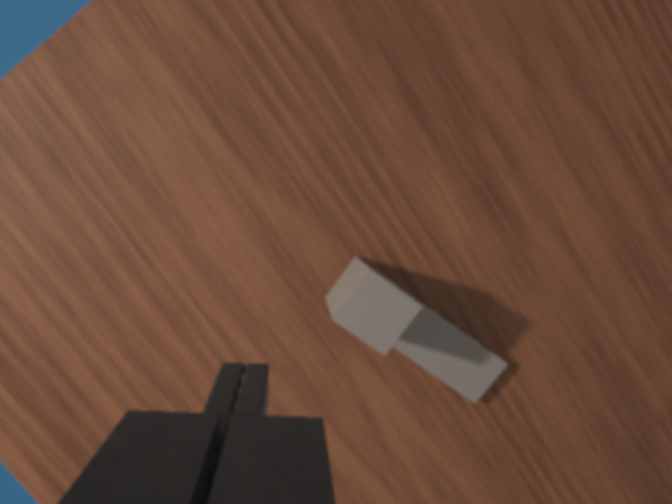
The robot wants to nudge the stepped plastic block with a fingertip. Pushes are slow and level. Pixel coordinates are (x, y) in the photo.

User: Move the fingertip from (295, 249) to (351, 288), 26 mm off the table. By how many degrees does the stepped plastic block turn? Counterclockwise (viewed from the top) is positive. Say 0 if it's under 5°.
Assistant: 0
